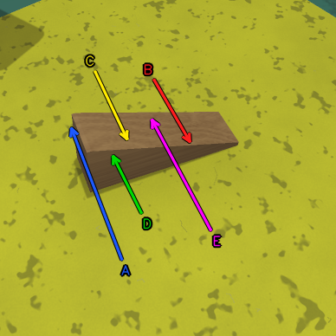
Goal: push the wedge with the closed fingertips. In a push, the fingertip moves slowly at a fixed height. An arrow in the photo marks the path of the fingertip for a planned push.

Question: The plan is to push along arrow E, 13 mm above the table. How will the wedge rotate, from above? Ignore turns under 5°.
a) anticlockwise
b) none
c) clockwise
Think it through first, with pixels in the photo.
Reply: The push goes from [210, 230] to [152, 120].
In the photo, it goes mostly up.
The center of mass is at [139, 144].
The push's line passes right of the center of mass.
Pushing up, right of the center of mass, turns it counterclockwise.
Answer: a
